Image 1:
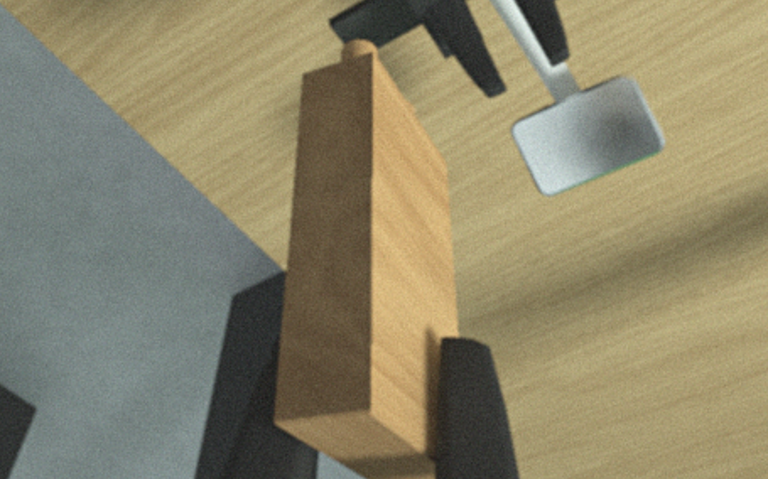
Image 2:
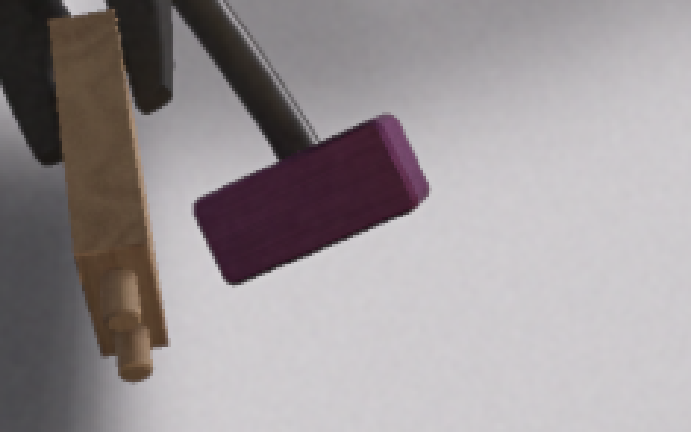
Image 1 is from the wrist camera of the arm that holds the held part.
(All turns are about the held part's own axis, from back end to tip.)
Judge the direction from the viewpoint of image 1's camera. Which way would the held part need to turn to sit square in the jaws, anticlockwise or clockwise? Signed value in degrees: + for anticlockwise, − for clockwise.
-22
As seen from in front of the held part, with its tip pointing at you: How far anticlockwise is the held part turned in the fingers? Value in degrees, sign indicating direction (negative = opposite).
-22
